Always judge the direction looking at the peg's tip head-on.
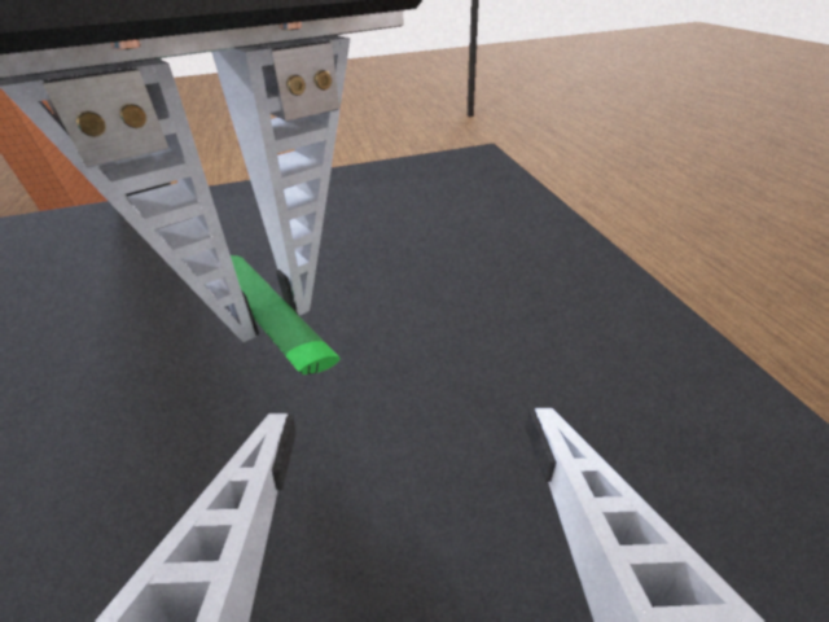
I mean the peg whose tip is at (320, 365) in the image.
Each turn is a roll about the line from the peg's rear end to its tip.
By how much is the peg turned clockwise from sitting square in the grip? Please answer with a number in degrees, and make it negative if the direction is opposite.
16
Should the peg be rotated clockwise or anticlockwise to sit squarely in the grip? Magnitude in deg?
16° anticlockwise
